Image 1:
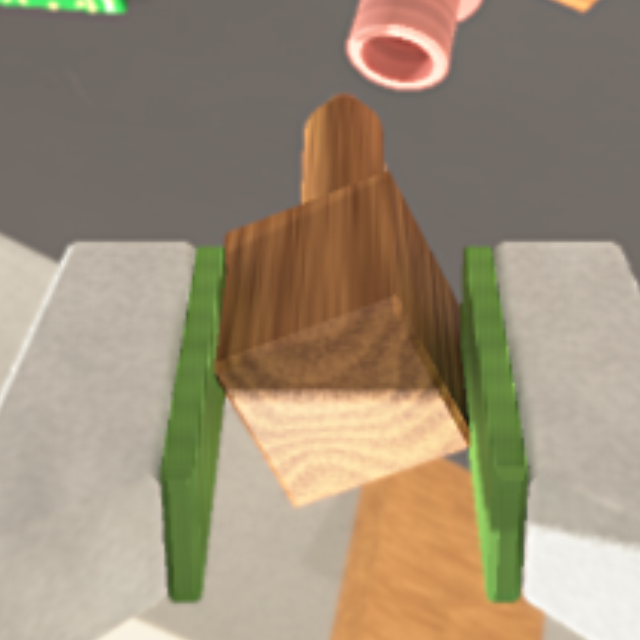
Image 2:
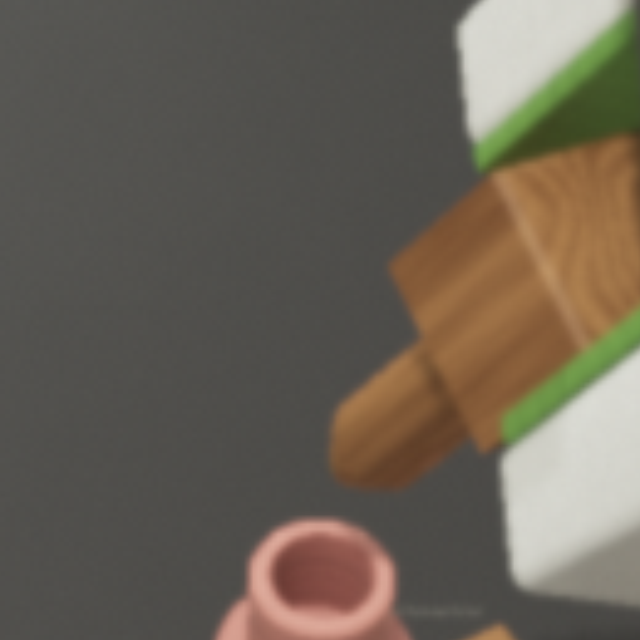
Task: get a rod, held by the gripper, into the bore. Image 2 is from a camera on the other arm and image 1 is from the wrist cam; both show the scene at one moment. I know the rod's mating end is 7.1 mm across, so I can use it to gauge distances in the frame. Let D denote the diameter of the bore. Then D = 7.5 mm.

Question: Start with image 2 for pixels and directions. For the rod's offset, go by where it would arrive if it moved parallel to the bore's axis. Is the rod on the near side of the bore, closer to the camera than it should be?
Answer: No
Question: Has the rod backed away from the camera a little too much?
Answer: Yes
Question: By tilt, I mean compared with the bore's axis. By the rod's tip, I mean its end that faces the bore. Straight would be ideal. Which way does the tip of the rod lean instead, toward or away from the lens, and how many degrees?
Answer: Away from the lens, 9°
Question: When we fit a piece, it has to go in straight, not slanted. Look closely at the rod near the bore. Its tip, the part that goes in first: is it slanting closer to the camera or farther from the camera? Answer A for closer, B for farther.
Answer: B
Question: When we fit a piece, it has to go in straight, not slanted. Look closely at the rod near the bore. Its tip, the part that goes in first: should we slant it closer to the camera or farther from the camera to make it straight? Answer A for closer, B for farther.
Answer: A
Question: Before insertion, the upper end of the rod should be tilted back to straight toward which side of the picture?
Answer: Left
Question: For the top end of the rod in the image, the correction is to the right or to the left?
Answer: left
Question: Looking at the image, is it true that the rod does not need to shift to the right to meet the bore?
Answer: Yes
